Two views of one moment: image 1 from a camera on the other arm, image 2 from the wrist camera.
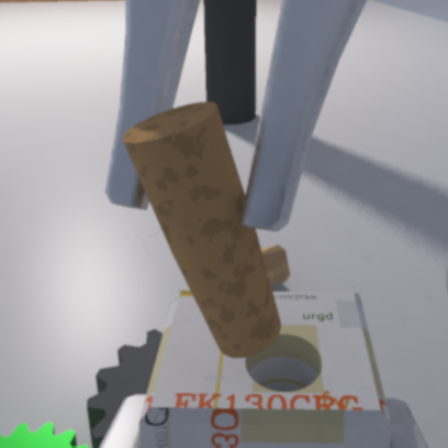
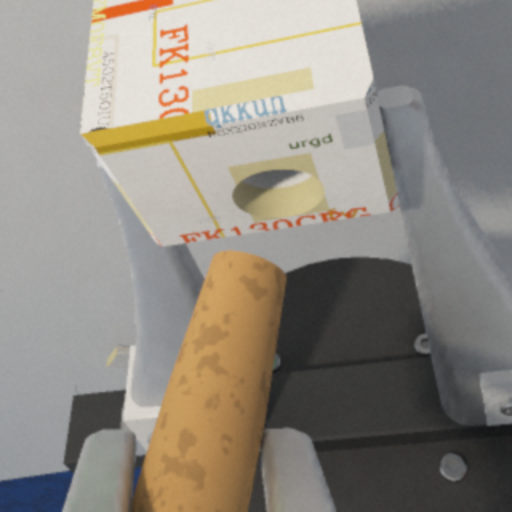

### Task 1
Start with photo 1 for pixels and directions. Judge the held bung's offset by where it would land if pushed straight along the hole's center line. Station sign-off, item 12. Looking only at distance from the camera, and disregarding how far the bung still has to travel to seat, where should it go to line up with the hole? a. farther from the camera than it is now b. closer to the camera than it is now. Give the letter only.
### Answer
a
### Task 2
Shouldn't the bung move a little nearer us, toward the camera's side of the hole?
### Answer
No
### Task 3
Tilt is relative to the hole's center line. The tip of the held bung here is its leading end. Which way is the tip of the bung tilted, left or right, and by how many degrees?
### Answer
Right, 17 degrees
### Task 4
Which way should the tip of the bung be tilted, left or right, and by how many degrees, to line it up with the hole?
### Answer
Left, 17 degrees
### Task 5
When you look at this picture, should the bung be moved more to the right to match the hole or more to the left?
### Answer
right
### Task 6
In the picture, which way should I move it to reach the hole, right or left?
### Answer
right
